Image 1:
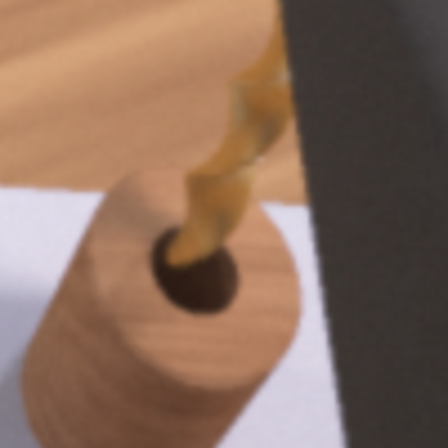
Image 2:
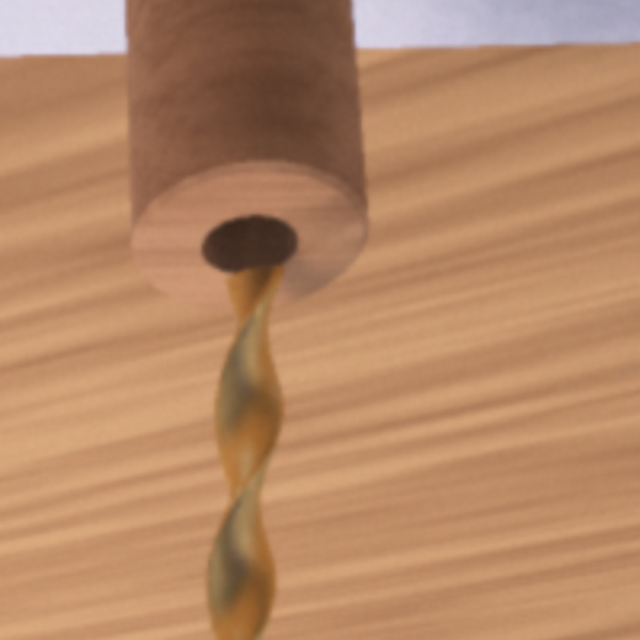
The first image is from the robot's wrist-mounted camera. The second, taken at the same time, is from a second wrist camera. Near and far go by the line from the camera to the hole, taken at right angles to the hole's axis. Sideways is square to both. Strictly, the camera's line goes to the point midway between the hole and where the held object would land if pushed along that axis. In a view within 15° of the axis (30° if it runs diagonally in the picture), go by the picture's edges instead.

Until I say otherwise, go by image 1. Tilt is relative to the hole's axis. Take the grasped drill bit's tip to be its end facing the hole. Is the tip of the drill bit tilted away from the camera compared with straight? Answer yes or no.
no
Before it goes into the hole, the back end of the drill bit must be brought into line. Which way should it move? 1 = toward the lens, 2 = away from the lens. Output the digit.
1
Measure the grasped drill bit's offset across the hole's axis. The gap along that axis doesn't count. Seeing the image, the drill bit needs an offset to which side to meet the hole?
The right
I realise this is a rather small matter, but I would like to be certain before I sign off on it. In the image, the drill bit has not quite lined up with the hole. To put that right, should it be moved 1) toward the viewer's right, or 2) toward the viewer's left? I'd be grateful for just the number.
1
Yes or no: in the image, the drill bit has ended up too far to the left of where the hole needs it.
Yes
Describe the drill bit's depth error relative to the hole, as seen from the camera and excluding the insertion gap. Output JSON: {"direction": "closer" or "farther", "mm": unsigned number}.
{"direction": "farther", "mm": 0.6}
